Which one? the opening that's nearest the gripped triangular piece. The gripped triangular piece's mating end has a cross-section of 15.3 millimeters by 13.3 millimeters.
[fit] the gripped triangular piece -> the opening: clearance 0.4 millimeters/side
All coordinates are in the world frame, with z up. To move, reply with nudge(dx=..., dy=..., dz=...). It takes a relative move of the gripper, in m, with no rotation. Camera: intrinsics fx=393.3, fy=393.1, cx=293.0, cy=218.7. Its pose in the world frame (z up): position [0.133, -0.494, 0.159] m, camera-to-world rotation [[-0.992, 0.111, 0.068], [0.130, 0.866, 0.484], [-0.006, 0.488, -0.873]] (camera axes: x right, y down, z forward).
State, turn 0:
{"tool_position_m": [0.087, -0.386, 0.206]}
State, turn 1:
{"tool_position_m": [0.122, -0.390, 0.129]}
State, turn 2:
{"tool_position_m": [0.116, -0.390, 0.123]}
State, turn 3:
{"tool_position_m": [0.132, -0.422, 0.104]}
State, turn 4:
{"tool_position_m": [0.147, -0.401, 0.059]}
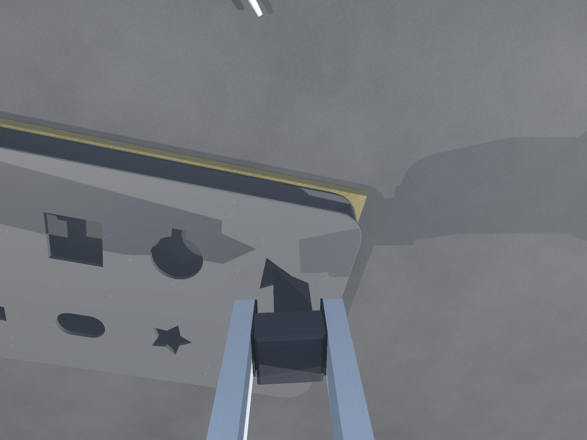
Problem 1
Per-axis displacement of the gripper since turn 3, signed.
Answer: [0.015, 0.021, -0.045]
